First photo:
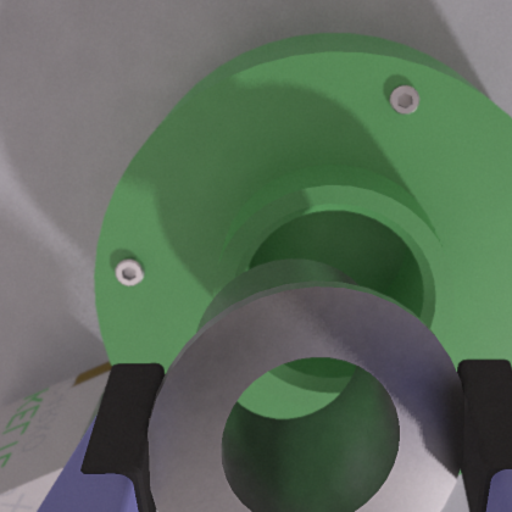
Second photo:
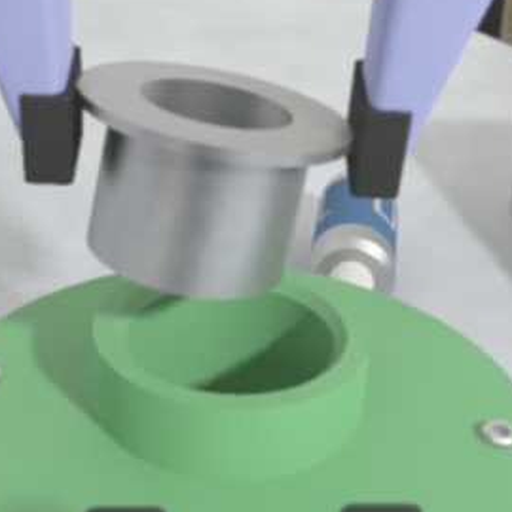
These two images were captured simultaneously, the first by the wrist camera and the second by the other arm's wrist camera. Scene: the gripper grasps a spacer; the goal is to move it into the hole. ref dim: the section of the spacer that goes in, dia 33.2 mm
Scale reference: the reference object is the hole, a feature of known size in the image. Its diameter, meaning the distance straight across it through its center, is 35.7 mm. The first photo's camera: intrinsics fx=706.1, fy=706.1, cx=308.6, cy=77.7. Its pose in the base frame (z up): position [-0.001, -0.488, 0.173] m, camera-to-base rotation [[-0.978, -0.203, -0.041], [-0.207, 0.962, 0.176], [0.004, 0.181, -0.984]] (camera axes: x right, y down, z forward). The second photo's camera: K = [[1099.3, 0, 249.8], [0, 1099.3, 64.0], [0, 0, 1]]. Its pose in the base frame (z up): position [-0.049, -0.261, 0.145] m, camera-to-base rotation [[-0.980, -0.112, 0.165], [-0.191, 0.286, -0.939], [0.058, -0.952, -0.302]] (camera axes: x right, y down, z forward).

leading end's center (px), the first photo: x=289, y=350
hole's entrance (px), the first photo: x=333, y=300
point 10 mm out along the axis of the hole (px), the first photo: x=335, y=328
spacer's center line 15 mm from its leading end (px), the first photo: x=301, y=398
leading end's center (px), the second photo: x=186, y=251
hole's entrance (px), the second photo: x=231, y=326
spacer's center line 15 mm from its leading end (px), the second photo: x=203, y=166
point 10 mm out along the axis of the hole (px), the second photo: x=234, y=274
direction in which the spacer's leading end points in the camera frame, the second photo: [-0.20, 0.95, 0.23]
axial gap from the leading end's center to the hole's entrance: 15 mm
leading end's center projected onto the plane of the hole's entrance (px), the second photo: x=182, y=329
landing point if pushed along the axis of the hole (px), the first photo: x=291, y=308

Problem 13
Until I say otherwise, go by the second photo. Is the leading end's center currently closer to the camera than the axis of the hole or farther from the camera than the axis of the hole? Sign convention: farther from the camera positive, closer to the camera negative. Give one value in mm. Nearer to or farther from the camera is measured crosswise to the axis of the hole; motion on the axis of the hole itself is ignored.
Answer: -2

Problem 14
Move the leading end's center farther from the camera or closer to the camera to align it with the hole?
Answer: farther

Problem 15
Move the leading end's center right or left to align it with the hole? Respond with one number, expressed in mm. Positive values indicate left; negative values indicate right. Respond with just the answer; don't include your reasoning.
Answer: -8

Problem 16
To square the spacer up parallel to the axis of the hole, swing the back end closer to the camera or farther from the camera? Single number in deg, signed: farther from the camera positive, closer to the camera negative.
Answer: -4

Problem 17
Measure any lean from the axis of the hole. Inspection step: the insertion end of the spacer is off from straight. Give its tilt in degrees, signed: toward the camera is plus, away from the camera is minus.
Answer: 4°

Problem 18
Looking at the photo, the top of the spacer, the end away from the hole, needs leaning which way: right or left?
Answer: left

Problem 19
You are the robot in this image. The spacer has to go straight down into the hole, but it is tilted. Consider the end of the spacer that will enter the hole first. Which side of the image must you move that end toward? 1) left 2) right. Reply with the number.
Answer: 2
